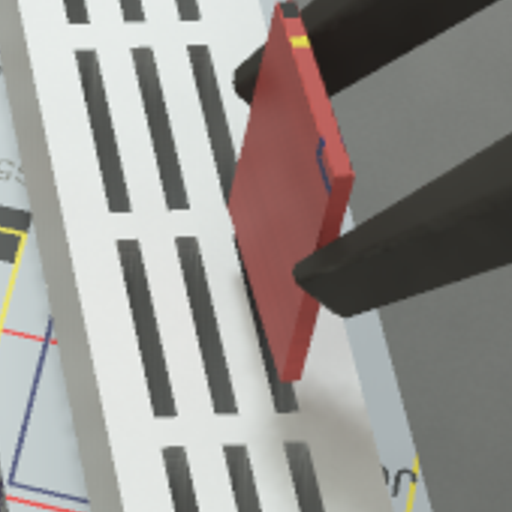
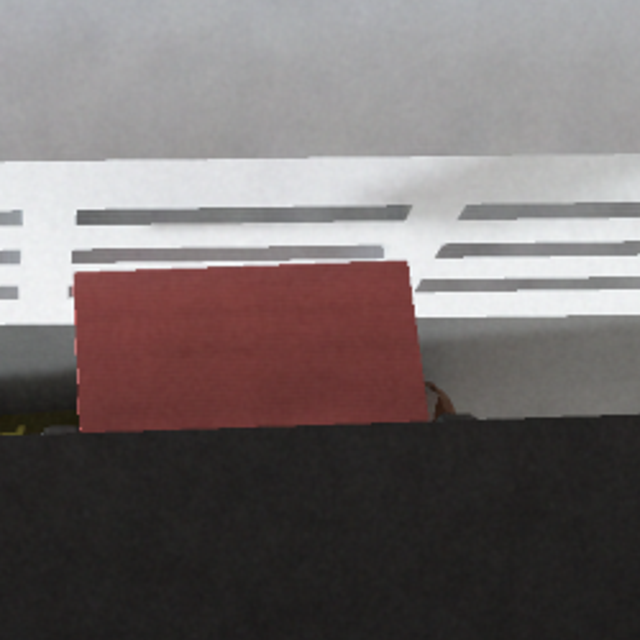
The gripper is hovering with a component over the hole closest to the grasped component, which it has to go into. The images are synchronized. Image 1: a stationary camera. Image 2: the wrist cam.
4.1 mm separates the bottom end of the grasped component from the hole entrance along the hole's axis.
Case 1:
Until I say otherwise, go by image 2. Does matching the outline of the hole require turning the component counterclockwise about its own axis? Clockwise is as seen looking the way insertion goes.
No
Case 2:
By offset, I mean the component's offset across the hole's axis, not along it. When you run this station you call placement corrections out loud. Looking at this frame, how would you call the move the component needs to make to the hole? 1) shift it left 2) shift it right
2
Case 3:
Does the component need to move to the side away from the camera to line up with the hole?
No
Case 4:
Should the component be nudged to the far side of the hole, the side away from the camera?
No
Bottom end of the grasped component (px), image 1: (262, 293)
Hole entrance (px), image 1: (265, 321)
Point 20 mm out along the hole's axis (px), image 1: (294, 196)
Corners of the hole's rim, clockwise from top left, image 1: (232, 235), (255, 234), (299, 412), (275, 412)
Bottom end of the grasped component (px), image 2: (238, 270)
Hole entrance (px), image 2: (243, 215)
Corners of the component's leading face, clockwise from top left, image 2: (73, 270), (407, 258), (402, 271), (73, 283)
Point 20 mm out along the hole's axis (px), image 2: (265, 476)
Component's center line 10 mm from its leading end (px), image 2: (249, 399)
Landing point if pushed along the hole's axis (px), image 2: (234, 220)
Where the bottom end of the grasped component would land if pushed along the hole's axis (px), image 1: (257, 318)
